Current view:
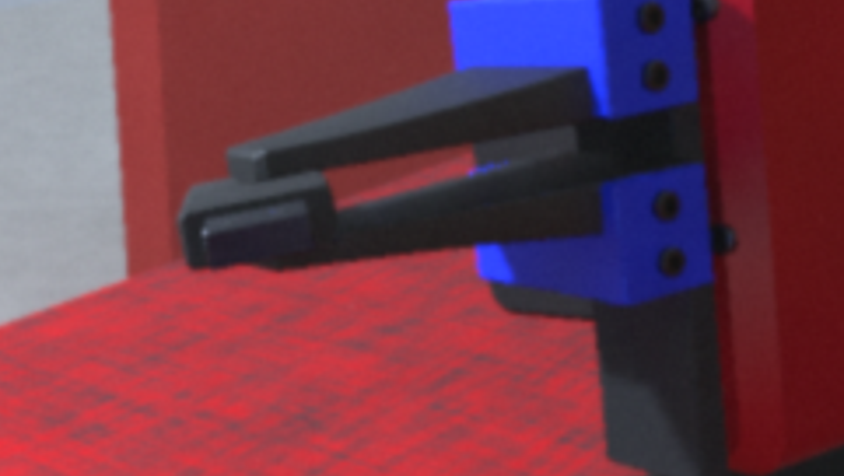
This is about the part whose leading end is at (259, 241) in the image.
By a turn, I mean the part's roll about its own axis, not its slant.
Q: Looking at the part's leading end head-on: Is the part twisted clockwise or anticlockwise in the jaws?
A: Anticlockwise
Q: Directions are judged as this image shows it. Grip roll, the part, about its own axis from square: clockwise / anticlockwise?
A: Anticlockwise
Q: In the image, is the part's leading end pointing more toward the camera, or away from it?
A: Toward
